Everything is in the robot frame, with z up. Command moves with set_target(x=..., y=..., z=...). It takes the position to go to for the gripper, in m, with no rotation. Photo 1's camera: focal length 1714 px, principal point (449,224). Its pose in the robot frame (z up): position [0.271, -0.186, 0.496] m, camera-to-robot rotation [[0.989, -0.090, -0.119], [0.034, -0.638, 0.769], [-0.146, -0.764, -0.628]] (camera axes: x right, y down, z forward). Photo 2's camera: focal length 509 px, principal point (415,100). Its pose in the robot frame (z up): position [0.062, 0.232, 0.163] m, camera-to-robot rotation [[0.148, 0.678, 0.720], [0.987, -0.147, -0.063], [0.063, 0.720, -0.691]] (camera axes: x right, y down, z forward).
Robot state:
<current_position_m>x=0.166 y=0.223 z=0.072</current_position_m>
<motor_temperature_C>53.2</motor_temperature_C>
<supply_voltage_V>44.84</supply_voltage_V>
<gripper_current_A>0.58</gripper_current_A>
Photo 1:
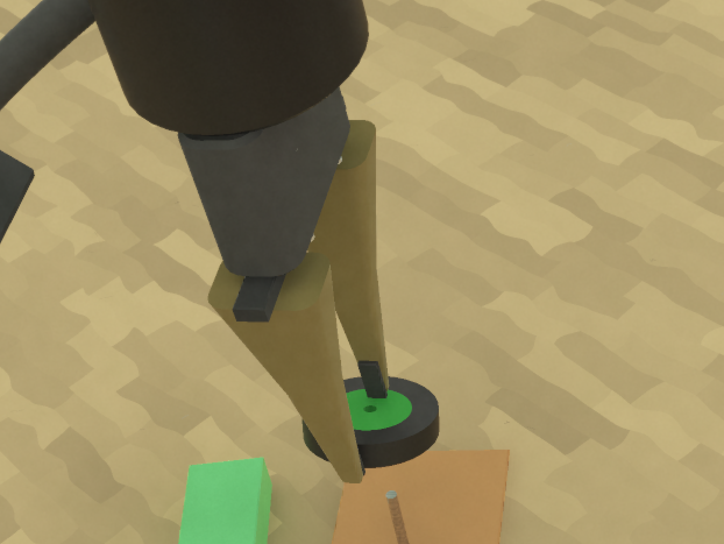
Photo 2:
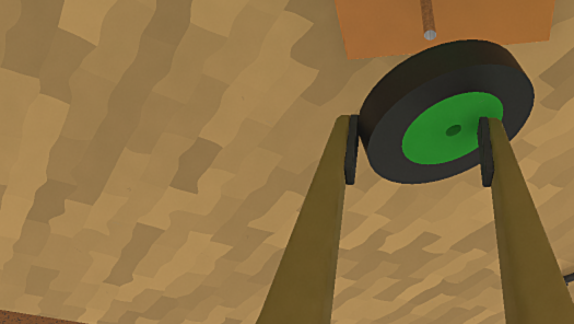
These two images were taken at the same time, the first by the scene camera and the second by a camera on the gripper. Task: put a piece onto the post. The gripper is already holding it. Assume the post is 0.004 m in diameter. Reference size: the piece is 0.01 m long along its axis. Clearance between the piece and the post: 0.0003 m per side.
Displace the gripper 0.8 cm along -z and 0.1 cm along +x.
set_target(x=0.167, y=0.223, z=0.064)

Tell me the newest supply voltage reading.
44.84 V
